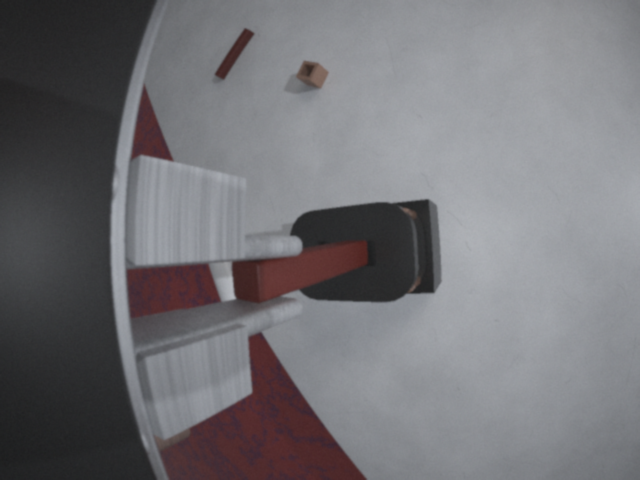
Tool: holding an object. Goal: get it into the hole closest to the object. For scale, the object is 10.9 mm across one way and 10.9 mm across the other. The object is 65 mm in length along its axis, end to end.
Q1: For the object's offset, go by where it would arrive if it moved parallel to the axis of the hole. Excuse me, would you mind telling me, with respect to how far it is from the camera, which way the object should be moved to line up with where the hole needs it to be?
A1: Nearer the camera

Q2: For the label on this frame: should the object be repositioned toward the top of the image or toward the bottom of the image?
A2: Bottom

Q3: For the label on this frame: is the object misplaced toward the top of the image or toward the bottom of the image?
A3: Top

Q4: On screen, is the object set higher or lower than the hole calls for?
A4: higher

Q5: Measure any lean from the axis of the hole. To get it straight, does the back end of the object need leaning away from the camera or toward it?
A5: Toward the camera

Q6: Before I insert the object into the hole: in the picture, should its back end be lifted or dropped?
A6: Lifted
